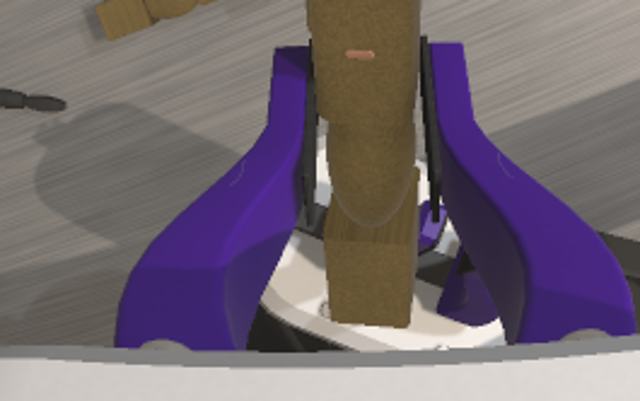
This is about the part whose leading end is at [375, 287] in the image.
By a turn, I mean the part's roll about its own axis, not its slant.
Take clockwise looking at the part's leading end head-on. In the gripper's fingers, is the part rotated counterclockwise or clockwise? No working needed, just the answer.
counterclockwise
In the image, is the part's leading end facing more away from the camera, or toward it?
away
